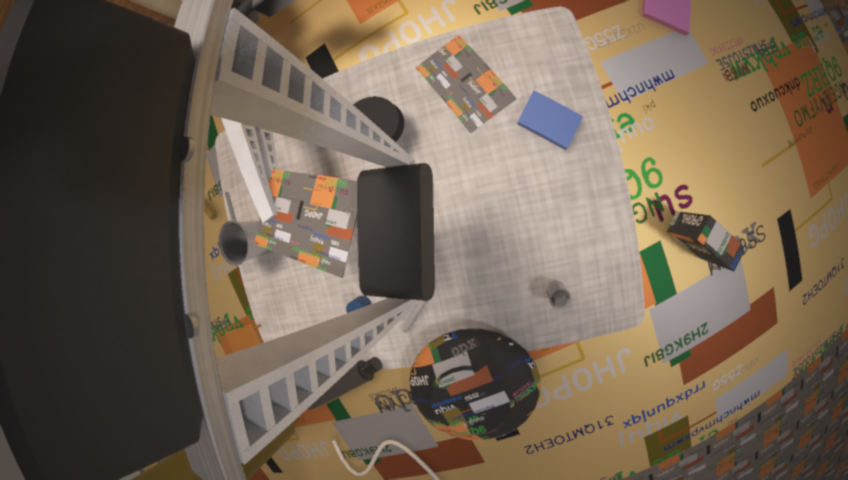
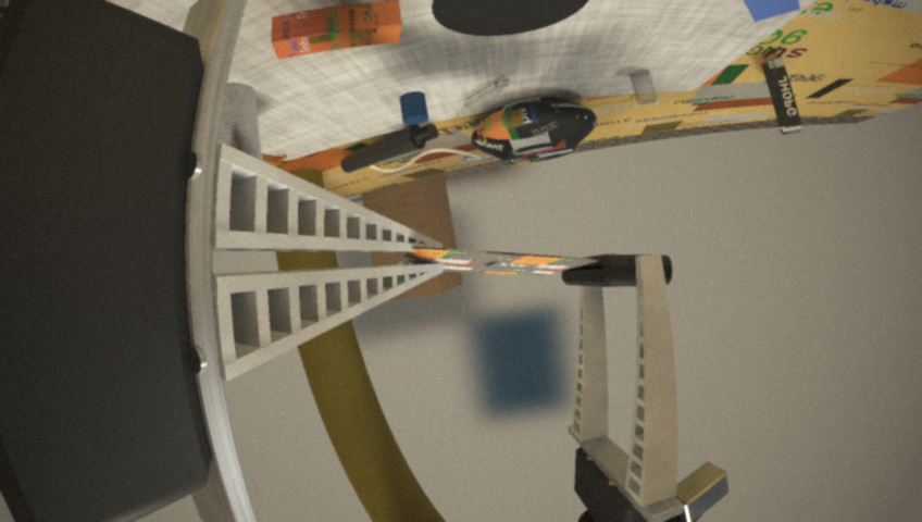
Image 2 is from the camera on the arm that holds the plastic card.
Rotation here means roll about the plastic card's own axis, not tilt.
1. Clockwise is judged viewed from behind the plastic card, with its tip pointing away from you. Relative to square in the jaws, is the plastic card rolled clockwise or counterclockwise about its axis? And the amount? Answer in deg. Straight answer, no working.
9.5° counterclockwise

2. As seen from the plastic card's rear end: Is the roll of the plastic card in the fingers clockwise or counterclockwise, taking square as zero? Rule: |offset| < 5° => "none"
counterclockwise

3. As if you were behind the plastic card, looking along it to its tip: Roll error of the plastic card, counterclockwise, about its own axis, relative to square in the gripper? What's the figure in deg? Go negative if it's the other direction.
9.5

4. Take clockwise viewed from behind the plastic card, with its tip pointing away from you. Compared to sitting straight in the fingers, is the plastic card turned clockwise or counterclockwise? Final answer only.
counterclockwise
